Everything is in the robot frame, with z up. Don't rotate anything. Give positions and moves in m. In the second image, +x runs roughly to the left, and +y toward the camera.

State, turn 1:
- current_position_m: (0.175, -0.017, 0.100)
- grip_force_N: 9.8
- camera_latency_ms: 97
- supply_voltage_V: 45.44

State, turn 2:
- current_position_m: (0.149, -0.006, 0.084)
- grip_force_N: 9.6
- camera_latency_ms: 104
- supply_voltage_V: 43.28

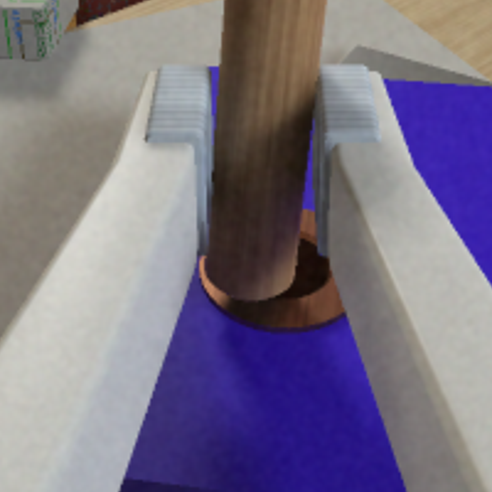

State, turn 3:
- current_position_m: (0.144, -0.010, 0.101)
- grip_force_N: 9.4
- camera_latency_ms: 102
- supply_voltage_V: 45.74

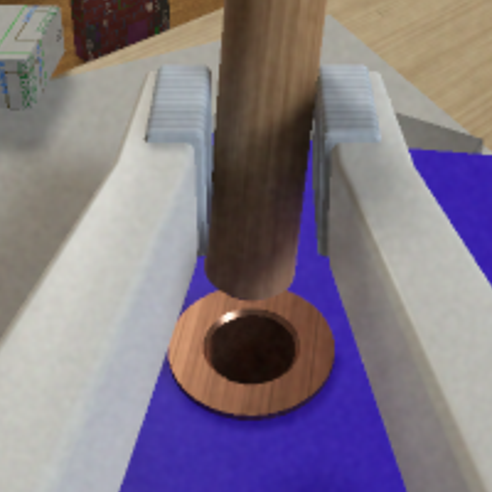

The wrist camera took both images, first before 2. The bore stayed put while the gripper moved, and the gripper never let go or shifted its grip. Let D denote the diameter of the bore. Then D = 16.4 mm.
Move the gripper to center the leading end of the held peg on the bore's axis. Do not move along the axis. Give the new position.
(0.144, -0.014, 0.101)
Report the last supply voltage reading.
45.74 V
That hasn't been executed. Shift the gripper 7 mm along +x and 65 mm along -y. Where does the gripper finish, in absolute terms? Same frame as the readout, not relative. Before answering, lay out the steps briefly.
Now at (0.144, -0.010, 0.101)
Move by (0.007, -0.065, 0.000)
x: 0.144 + 0.007 = 0.151
y: -0.010 - 0.065 = -0.075
z: 0.101 + 0.000 = 0.101
Answer: (0.151, -0.075, 0.101)
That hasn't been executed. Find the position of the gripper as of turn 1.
(0.175, -0.017, 0.100)
